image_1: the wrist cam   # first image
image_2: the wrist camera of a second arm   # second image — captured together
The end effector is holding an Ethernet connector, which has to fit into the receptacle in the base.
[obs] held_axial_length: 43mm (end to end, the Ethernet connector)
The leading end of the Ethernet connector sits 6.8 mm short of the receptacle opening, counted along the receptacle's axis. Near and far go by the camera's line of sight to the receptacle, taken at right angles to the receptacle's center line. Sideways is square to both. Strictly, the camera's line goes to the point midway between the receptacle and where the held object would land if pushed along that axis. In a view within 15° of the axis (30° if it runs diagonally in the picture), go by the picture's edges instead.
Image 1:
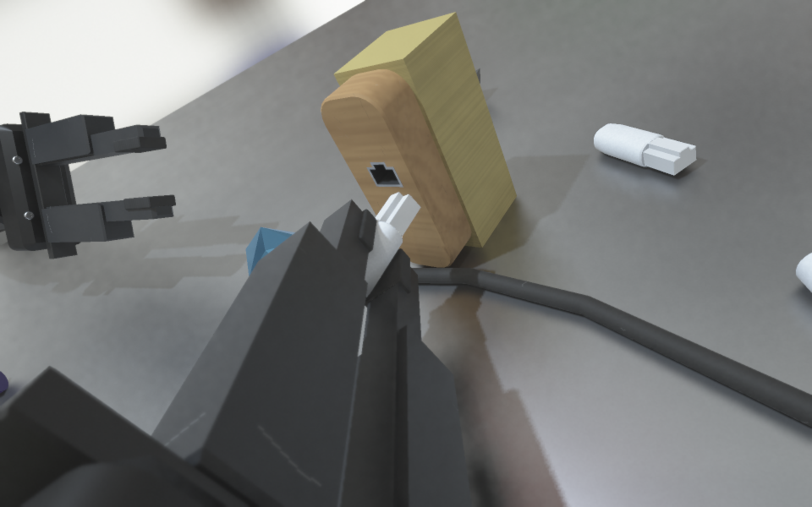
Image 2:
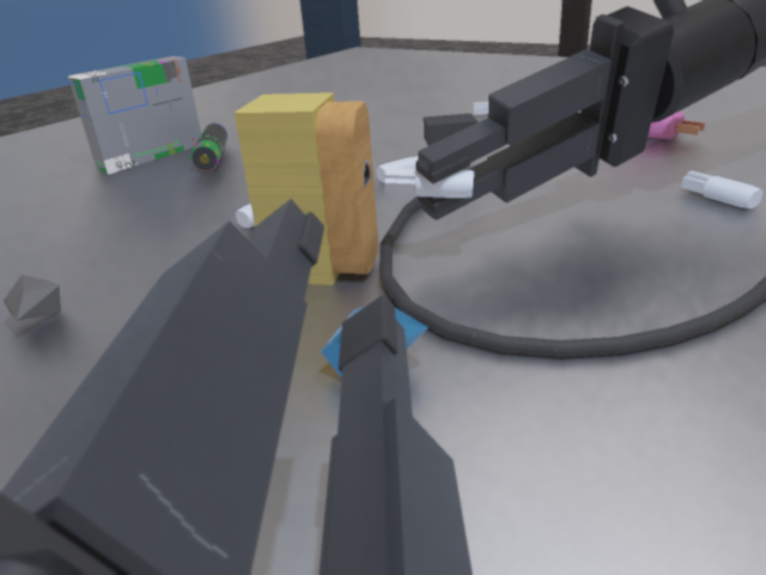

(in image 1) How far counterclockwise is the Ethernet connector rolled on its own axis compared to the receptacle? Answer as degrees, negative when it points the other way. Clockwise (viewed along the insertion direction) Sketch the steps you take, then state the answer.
Across its leading end, its midline runs from (397, 195) to (413, 212)
Matched to the receptacle, that would run from (399, 194) to (410, 212)
So it's rolled about 18° counterclockwise
=> +18
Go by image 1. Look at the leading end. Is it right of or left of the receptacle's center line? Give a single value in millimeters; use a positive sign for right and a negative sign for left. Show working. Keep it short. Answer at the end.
Leading end at (405, 204), receptacle at (384, 177)
Gap along the axis ≈ 6.8 mm
Pushed straight in, it lands at (415, 192)
Its miss has a component of 32.9 px right
Scale that way ≈ 2.7 px/mm
Offset = 32.9 / 2.7 = 12.2 mm
=> +12.2
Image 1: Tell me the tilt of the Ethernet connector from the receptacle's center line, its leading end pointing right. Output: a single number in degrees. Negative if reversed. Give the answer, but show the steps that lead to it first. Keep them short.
Leading end at (405, 204)
20 mm back along its center line: (378, 244)
If it were straight, that would be at (373, 241)
The difference has a component of 5.4 px right
At about 2.94 px/mm, that's 5.4 / 2.94 = 1.8 mm
Its back end leans asin(1.8 / 20) = 5° that way, so its leading end points left
=> -5
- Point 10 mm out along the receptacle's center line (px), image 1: (369, 193)
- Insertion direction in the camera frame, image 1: [0.53, -0.69, 0.50]
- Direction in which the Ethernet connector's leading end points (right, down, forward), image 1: [0.45, -0.74, 0.50]
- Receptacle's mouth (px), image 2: (366, 174)
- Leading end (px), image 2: (386, 180)
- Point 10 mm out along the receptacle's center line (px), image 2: (387, 174)
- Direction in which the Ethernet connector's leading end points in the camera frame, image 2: [-0.99, -0.06, 0.11]
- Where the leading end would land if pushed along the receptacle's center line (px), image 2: (372, 180)
